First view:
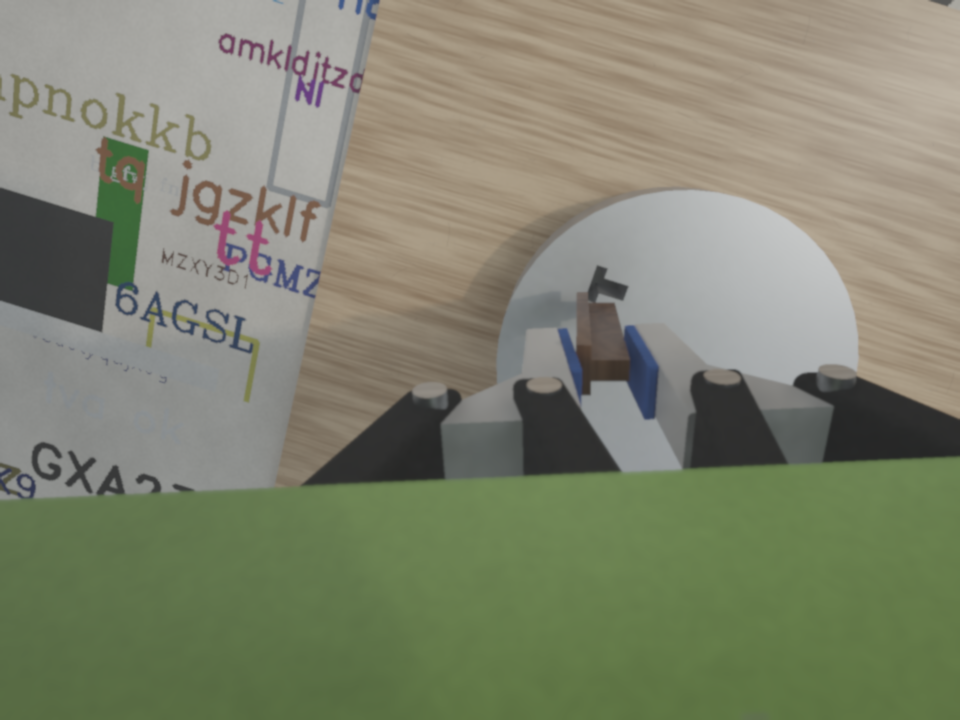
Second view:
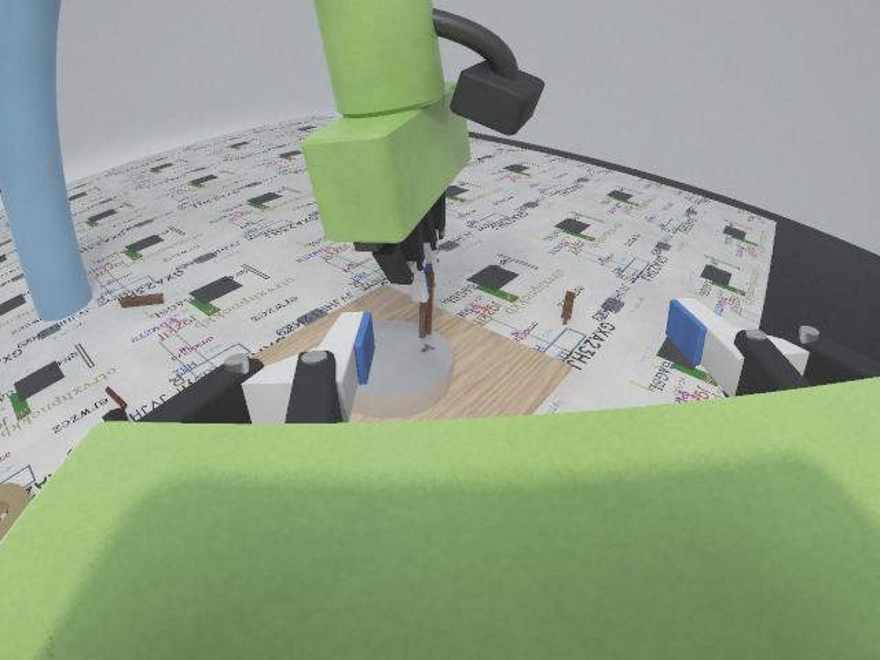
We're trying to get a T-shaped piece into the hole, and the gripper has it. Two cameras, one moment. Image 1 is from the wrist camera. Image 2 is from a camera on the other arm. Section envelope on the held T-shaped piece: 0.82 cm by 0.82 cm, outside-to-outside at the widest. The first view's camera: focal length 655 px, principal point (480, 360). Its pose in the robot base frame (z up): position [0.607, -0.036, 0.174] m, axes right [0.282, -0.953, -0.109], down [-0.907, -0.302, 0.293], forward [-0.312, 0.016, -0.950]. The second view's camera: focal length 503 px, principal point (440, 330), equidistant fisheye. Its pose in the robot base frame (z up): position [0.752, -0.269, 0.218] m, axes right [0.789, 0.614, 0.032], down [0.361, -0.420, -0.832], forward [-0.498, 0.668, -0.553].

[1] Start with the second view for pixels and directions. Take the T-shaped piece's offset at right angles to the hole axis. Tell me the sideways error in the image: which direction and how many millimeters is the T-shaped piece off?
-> Left, 2 mm
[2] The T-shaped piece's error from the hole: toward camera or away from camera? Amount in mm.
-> Away from camera, 4 mm.
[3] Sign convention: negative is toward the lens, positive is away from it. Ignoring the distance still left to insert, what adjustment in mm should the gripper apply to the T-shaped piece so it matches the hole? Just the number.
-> -4
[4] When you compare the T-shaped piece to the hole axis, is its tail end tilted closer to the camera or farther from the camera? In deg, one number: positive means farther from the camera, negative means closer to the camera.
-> 2
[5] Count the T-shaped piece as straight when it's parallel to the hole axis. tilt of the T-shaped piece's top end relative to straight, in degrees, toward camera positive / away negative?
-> -2°
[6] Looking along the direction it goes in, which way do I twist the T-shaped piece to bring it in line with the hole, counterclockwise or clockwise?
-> Twist it 19° clockwise.
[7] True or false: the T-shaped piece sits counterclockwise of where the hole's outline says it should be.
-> True.
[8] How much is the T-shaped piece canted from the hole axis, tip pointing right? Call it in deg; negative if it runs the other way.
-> -1
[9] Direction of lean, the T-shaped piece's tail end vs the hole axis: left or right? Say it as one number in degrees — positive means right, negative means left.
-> 1
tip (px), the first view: (595, 310)
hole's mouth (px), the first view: (608, 288)
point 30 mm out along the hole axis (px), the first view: (620, 318)
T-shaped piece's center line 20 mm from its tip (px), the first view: (598, 332)
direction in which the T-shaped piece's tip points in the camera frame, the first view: [0.14, -0.28, 0.95]
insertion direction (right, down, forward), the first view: [0.11, -0.29, 0.95]
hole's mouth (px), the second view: (426, 348)
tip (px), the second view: (423, 335)
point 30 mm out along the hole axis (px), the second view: (427, 310)
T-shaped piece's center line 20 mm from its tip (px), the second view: (424, 308)
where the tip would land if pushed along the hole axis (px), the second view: (423, 344)
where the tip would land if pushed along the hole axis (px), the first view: (593, 302)
